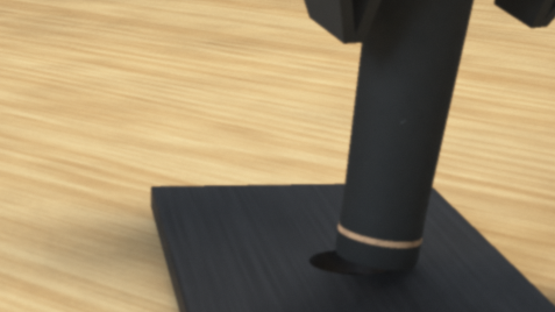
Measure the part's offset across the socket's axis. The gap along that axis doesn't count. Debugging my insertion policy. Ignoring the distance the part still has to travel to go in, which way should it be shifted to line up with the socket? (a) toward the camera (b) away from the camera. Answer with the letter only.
b

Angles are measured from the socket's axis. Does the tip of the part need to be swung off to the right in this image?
Yes.

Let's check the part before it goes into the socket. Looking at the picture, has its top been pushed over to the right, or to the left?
Right

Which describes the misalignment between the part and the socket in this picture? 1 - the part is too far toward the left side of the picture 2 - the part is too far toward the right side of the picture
2

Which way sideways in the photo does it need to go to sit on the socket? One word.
left

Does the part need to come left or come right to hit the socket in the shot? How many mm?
Left, 4 mm
